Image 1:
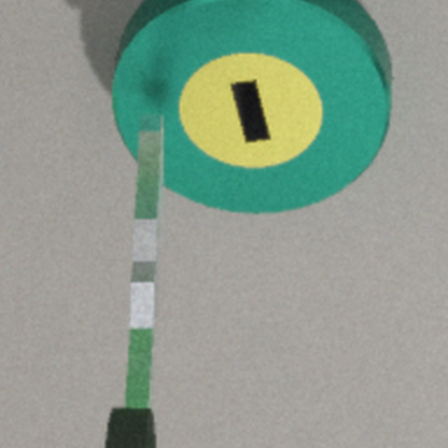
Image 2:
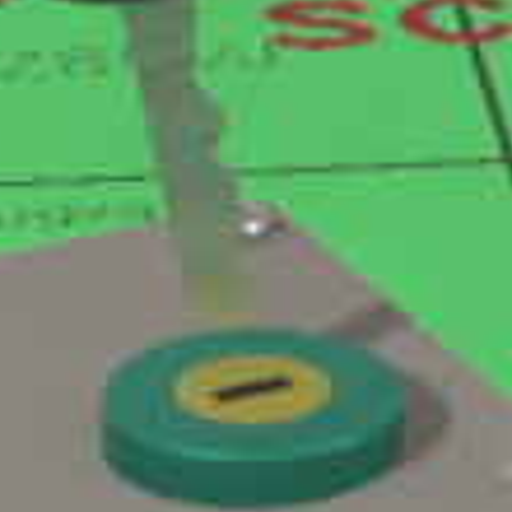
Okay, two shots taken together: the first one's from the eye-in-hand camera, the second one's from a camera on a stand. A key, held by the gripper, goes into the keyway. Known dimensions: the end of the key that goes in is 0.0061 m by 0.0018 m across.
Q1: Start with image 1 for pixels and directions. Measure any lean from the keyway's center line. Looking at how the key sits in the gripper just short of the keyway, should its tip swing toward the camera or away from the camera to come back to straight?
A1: Its tip should swing 11.7° away from the camera.
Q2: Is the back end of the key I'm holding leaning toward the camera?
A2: No.
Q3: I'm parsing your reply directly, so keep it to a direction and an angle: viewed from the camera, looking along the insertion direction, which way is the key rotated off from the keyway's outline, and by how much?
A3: clockwise 12.3°
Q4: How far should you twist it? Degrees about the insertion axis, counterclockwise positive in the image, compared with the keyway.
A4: +12.3
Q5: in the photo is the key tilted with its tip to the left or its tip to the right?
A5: left
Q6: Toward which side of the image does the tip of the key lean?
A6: Left
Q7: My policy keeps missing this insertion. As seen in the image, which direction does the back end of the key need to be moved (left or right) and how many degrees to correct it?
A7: Left, 3.5 degrees
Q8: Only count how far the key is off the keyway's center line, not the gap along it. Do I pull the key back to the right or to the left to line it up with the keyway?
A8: right
